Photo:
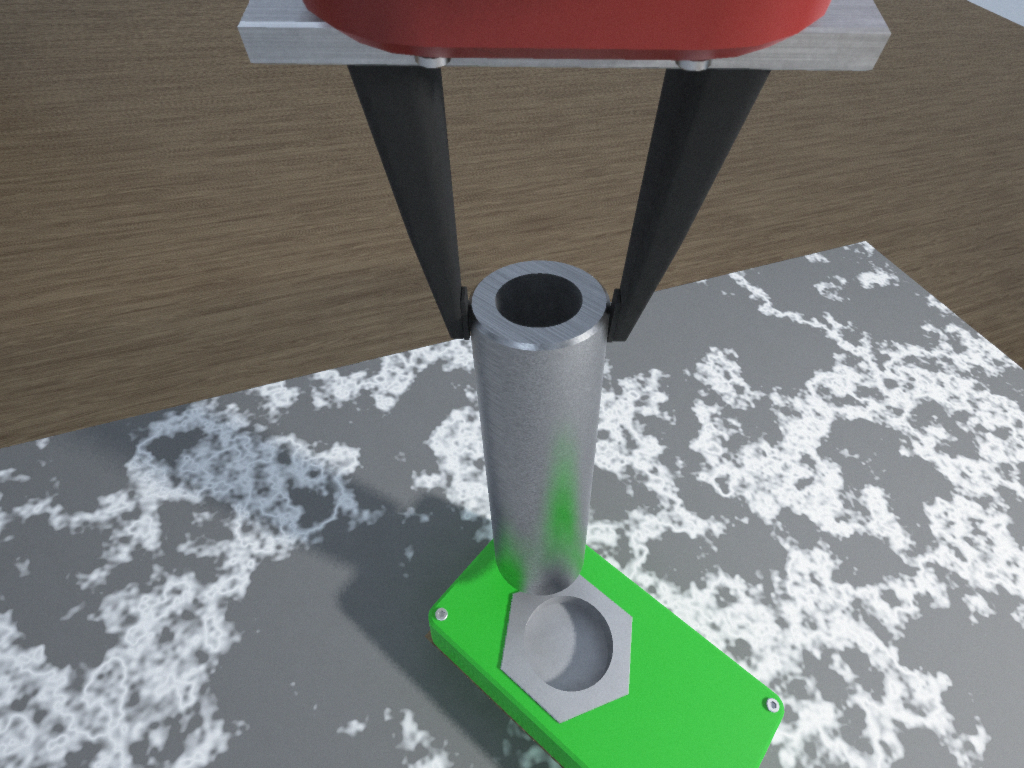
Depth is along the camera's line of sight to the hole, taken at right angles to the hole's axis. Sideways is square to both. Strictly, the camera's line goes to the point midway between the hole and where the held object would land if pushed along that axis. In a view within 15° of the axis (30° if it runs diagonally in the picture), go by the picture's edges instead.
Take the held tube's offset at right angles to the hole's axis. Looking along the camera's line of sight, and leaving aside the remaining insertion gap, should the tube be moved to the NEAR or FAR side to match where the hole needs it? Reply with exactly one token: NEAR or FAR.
NEAR
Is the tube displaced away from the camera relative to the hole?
Yes
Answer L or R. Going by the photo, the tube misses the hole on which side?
L
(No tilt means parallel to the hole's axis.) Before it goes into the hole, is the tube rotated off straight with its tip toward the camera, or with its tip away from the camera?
It's rotated with its tip toward the camera.
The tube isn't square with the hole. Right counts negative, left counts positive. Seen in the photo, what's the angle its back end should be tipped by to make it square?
-9°
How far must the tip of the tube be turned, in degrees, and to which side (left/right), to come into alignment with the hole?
9 degrees, left
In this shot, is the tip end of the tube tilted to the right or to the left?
It's tilted to the right.
